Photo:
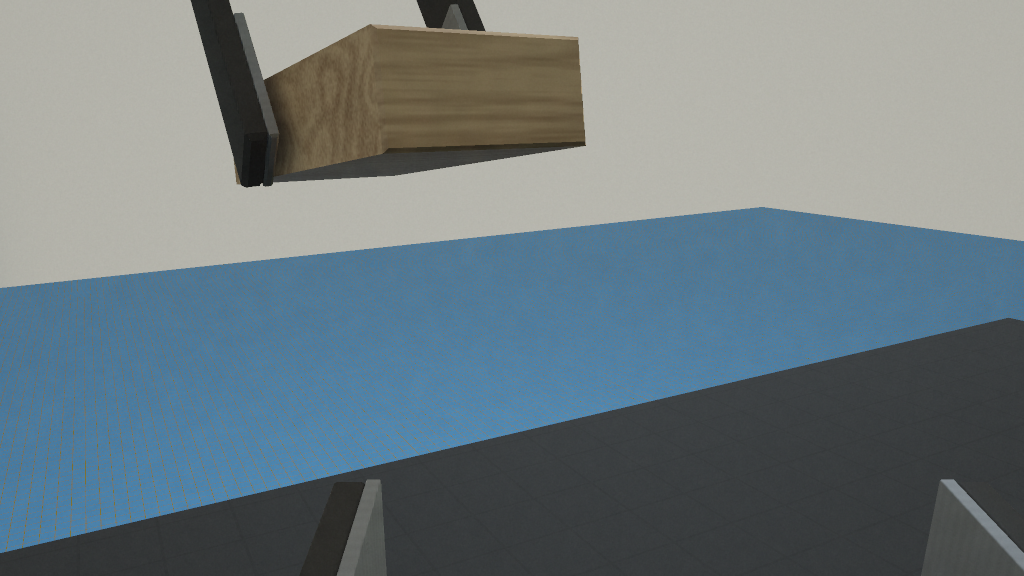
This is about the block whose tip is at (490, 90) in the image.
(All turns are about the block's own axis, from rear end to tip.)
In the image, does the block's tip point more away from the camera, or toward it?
toward
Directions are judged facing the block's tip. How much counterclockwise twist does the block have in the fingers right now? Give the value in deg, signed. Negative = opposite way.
-4
